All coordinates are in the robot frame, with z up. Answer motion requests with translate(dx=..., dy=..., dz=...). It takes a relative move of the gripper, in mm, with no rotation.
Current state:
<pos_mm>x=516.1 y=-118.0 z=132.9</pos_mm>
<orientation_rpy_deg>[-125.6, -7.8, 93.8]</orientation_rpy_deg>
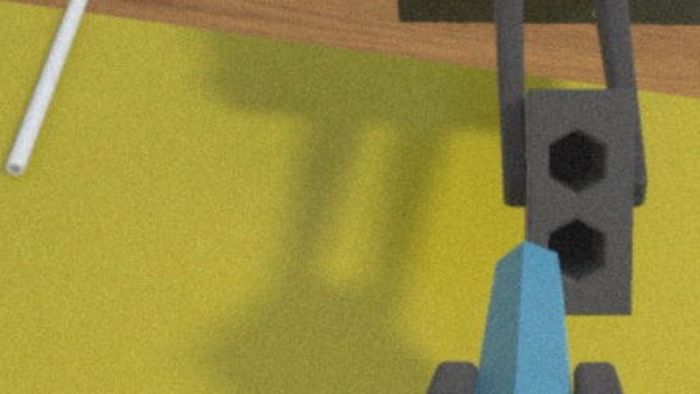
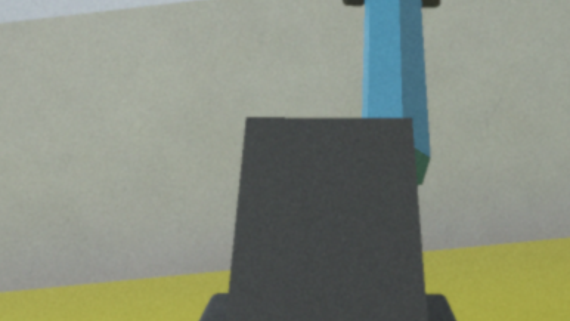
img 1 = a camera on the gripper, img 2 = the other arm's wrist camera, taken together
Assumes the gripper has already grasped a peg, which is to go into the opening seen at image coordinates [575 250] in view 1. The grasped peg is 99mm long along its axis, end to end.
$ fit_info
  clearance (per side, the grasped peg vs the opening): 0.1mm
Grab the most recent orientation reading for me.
[-125.6, -7.8, 93.8]
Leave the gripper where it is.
translate(dx=0.0, dy=0.0, dz=0.0)
